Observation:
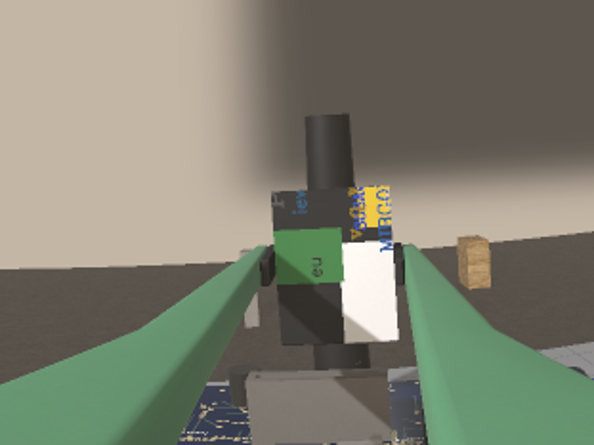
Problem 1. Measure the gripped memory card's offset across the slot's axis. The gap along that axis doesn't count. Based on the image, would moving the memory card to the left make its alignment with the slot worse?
No
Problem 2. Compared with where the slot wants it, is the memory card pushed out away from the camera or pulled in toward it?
Pushed out
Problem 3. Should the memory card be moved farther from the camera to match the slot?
No
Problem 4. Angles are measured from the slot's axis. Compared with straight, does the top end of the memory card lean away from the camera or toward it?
away
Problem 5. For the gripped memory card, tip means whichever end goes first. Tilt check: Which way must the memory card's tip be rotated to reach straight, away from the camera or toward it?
The tip must be rotated 2° away from the camera.
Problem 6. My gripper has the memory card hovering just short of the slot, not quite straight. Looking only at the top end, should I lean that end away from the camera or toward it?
Toward the camera.
